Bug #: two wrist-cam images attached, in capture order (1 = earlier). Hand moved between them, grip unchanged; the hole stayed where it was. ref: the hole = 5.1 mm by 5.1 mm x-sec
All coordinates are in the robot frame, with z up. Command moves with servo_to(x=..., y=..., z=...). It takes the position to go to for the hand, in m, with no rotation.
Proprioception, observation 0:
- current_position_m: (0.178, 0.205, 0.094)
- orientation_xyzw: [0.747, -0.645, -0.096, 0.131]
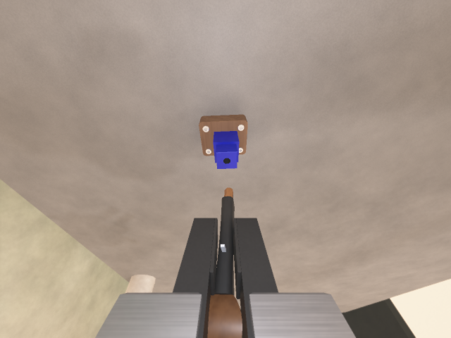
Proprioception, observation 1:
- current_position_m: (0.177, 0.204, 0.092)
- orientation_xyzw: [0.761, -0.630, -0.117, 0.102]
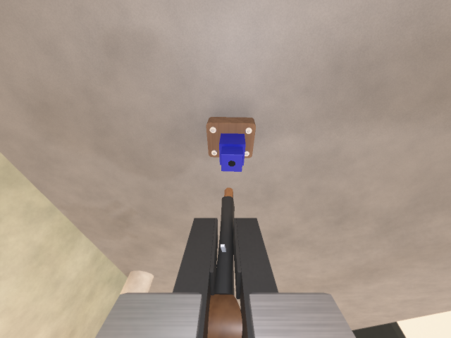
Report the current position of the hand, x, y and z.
(0.177, 0.204, 0.092)
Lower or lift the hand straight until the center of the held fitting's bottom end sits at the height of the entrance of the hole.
servo_to(x=0.177, y=0.204, z=0.066)
